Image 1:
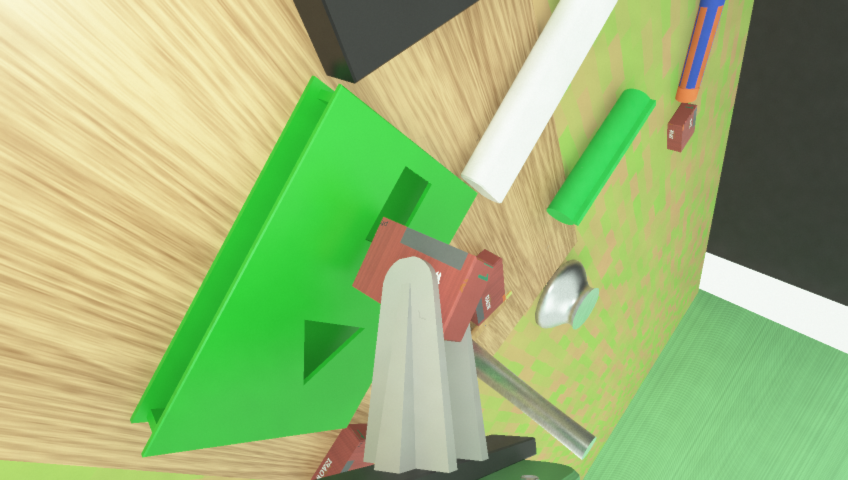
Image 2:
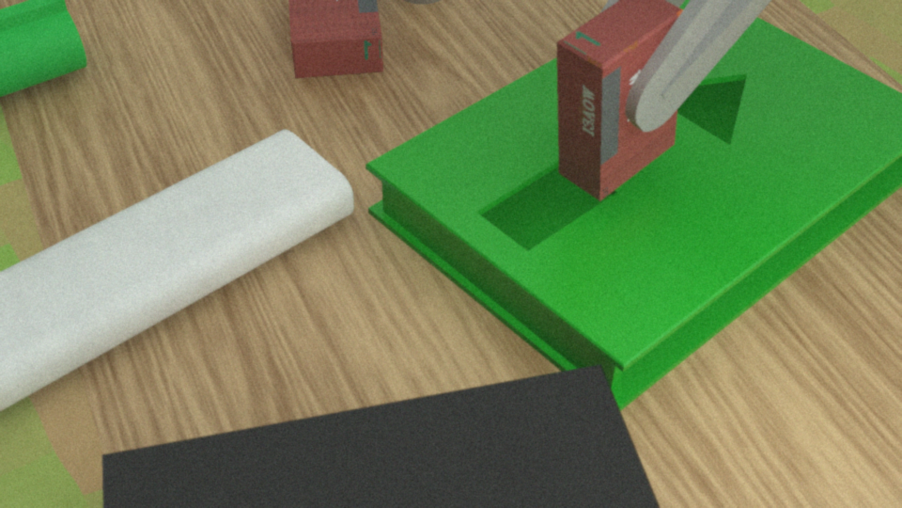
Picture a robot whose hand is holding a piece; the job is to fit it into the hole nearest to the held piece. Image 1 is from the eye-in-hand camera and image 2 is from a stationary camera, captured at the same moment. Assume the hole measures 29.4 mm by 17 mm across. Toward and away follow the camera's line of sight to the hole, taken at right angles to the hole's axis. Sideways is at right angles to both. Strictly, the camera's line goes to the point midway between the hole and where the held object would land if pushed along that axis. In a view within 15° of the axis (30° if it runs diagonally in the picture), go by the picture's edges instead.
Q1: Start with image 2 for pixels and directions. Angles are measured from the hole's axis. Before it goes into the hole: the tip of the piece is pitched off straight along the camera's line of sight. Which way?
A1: Away from the lens
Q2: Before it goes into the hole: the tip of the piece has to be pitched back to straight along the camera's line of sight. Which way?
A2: Toward the lens
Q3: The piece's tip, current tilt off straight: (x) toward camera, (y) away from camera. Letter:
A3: y
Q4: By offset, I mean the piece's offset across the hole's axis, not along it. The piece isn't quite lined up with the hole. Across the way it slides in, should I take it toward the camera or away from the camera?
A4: toward
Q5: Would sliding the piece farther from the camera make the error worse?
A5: Yes
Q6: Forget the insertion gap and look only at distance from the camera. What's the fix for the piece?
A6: Move it toward the camera.
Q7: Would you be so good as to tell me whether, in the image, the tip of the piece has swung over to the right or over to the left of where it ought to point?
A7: It has swung 5° over to the right.
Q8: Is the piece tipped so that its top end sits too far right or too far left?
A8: left
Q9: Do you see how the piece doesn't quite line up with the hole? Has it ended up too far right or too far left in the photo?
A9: It's ended up too far right.
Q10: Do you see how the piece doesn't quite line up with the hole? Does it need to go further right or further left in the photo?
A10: It needs to go further left.
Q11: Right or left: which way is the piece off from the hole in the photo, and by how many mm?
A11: Right, 14.9 mm
